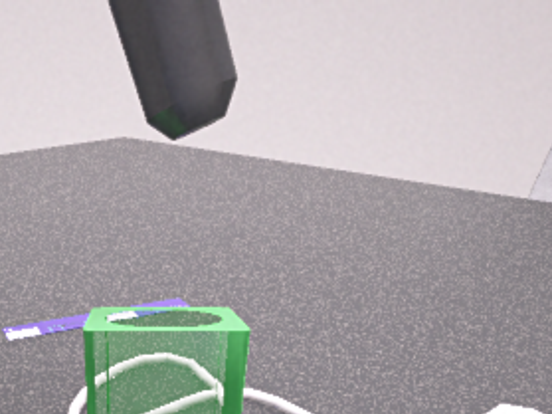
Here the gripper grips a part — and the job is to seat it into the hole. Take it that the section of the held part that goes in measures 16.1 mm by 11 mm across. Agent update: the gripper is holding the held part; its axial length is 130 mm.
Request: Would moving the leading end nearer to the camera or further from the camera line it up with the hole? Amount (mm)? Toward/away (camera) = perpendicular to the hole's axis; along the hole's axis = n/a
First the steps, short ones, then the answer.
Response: Leading end at (198, 128), hole at (163, 317)
Gap along the axis ≈ 31.7 mm
Pushed straight in, it lands at (189, 319)
Its miss has a component of 1.3 px nearer to the camera
Scale that way ≈ 0.91 px/mm
Offset = 1.3 / 0.91 = 1.4 mm
Final answer: 1.4 mm further
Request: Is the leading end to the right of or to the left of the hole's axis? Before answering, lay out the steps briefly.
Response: Leading end at (198, 128), hole at (163, 317)
Gap along the axis ≈ 31.7 mm
Pushed straight in, it lands at (189, 319)
Its miss has a component of 26.0 px to the right
Scale that way ≈ 4.97 px/mm
Offset = 26.0 / 4.97 = 5.2 mm
Final answer: Right
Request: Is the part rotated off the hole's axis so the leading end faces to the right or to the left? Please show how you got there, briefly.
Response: Leading end at (198, 128)
10 mm back along its center line: (179, 59)
If it were straight, that would be at (202, 53)
The difference has a component of 22.9 px to the left
At about 6.19 px/mm, that's 22.9 / 6.19 = 3.7 mm
Its back end leans asin(3.7 / 10) = 22° that way, so its leading end points to the right
Final answer: Right
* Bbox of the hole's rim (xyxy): [105, 310, 222, 327]
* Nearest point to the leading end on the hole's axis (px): (168, 129)
